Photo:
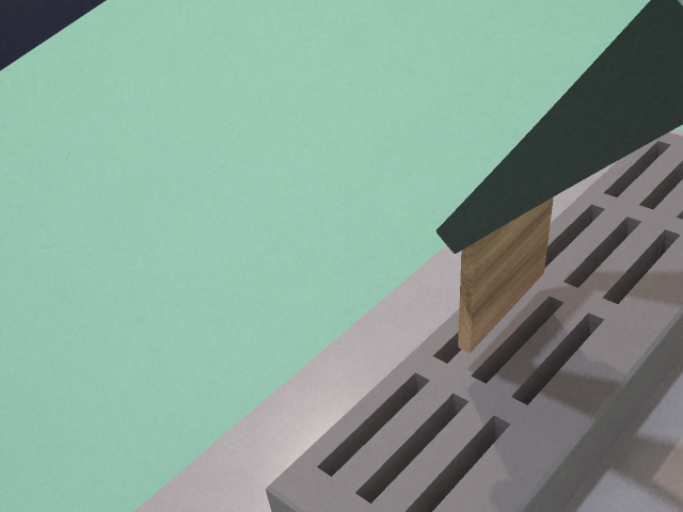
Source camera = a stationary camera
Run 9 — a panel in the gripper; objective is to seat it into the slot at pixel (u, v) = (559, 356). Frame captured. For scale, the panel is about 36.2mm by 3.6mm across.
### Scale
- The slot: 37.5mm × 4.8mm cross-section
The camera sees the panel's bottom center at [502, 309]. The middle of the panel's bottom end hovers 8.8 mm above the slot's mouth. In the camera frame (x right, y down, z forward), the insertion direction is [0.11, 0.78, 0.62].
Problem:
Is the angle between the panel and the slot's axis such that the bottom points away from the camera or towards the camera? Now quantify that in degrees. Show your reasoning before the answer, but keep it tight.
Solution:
If it were straight, the panel would be seen about 48° from end-on
It's seen about 45° from end-on
Its top leans 48 - 45 = 3° towards the camera, so its bottom points away from the camera
Answer: away, 3°

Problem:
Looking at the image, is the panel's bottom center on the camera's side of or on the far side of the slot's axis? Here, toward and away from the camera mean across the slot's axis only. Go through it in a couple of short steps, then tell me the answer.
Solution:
Bottom at [502, 309], slot at [559, 356]
Gap along the axis ≈ 8.8 mm
Pushed straight in, it lands at [502, 333]
Its miss has a component of 20.1 px away from the camera
Scale that way ≈ 2.68 px/mm
Offset = 20.1 / 2.68 = 7.5 mm
Answer: far side

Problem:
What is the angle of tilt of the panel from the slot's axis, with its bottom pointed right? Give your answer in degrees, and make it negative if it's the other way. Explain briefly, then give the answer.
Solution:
Bottom at [502, 309]
20 mm back along its center line: [507, 251]
If it were straight, that would be at [503, 248]
The difference has a component of 4.7 px right
At about 4.14 px/mm, that's 4.7 / 4.14 = 1.1 mm
Its top leans asin(1.1 / 20) = 3° that way, so its bottom points left
Answer: -3

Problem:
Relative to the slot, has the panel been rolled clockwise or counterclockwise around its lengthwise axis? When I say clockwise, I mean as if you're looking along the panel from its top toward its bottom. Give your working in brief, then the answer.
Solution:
Across its bottom, its midline runs from [496, 306] to [508, 312]
Matched to the slot, that would run from [497, 306] to [508, 312]
So it's rolled about 2° counterclockwise
Answer: counterclockwise

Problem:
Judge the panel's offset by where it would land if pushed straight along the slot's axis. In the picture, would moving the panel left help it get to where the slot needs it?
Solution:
No

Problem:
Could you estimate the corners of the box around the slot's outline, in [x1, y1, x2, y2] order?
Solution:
[510, 312, 604, 405]

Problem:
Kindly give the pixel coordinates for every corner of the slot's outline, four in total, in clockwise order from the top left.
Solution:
[588, 312], [604, 319], [527, 405], [510, 396]

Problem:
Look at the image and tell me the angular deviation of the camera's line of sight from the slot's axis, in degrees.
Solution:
45°

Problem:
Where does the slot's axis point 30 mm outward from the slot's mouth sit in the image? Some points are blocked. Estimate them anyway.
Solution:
[565, 266]

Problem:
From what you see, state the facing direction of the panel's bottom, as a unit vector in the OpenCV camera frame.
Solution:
[0.07, 0.75, 0.66]
